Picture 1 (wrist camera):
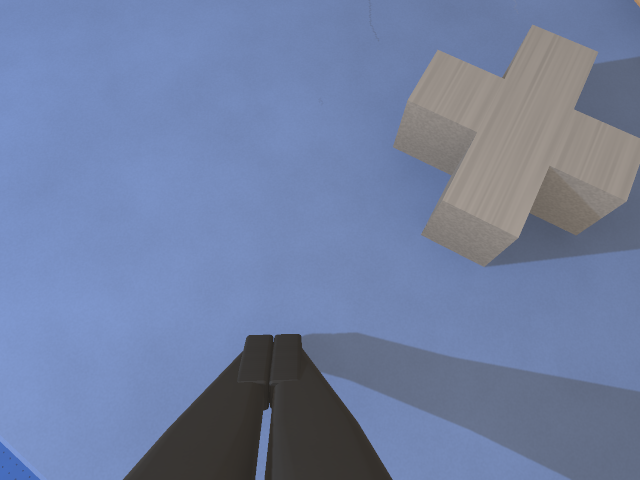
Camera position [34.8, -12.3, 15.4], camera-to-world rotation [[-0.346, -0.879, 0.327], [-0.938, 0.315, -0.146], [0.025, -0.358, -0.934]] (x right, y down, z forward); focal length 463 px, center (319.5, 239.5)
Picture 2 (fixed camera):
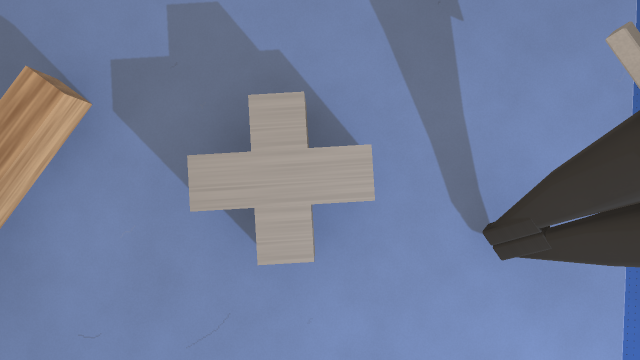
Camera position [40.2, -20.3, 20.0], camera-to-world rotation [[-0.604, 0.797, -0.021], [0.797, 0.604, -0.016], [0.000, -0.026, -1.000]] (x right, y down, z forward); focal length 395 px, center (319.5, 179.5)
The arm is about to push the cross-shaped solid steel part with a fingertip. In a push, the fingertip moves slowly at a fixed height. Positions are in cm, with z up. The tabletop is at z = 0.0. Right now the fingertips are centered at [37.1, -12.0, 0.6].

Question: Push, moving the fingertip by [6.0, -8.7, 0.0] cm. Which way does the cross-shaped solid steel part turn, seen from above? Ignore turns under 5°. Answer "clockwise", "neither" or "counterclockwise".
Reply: clockwise

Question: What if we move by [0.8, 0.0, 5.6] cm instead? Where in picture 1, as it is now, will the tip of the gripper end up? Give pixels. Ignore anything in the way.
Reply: [243, 269]

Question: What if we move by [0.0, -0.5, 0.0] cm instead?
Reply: [288, 341]
